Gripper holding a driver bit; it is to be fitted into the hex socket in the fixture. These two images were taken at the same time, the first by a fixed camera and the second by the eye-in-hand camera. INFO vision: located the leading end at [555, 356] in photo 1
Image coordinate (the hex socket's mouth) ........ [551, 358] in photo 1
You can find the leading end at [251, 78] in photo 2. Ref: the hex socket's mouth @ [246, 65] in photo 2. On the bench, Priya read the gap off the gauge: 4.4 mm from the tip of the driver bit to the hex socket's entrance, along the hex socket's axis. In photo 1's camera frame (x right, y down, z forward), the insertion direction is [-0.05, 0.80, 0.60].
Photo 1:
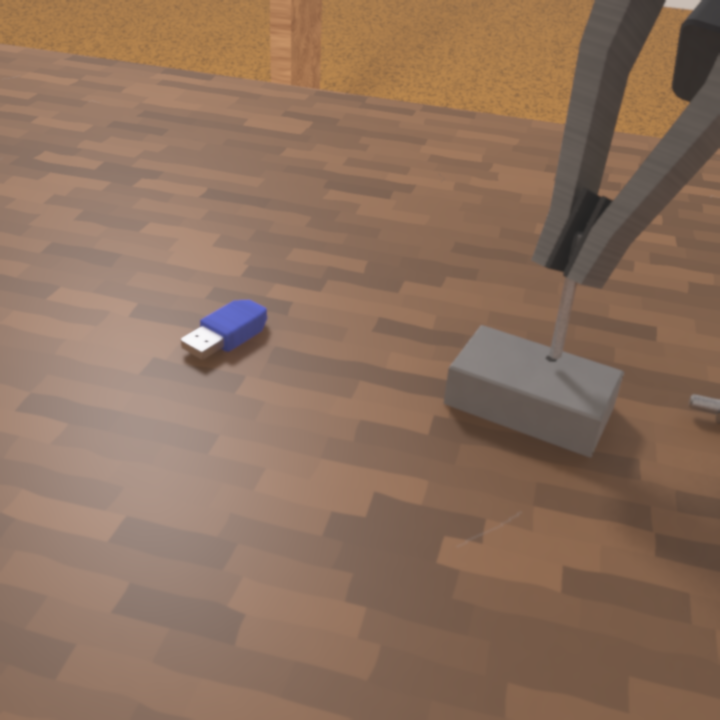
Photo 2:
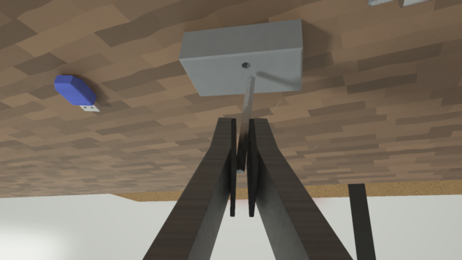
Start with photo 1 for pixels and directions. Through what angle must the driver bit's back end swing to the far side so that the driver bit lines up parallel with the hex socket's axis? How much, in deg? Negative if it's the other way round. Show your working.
If it were straight, the driver bit would be seen about 55° from end-on
It's seen about 62° from end-on
Its back end leans 62 - 55 = 7° to the far side, so its leading end points to the near side
Final answer: -7
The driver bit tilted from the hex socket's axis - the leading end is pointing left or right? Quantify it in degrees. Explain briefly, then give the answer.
Leading end at [555, 356]
30 mm back along its center line: [571, 281]
If it were straight, that would be at [571, 286]
The difference has a component of 1.6 px left
At about 2.99 px/mm, that's 1.6 / 2.99 = 0.5 mm
Its back end leans asin(0.5 / 30) = 1° that way, so its leading end points right
Final answer: 1° right
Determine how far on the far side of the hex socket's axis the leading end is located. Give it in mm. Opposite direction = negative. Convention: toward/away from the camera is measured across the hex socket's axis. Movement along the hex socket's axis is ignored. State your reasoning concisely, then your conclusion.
Photo 1: leading end at [555, 356], hex socket at [551, 358]
Photo 2: leading end at [251, 78], hex socket at [246, 65]
Let g be the gap along the axis, d the offset away from photo 1's camera, and s the offset to the right in photo 1
s ≈ 1.1 mm
In photo 1 it looks 1.0 mm out along the axis: 0.82 g + 0.57 d = 1.0
In photo 2 it looks 5.7 mm out along the axis: 0.78 g - 0.58 d - 0.23 s = 5.7
Solving: g = 4.3 mm, d = -4.5 mm
Final answer: -4.5
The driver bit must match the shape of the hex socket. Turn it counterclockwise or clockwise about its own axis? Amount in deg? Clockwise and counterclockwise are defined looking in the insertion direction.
Unclear from this view: somewhere between 15° clockwise and 19° counterclockwise. A closer look or another angle would help.
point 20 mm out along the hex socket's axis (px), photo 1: [561, 313]
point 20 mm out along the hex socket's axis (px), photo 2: [244, 102]
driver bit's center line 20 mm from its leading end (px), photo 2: [246, 112]
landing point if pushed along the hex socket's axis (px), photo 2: [251, 70]
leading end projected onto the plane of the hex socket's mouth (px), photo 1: [552, 366]
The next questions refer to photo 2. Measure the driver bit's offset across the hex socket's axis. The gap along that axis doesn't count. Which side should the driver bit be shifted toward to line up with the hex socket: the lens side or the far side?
the lens side
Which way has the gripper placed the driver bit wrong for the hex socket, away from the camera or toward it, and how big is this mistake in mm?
Away from the camera, 3.7 mm.
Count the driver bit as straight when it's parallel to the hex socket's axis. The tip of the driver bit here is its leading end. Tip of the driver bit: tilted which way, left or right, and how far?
3° to the right
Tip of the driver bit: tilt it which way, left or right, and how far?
3° to the left
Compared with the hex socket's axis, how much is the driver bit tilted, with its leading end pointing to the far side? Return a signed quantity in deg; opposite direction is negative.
+6
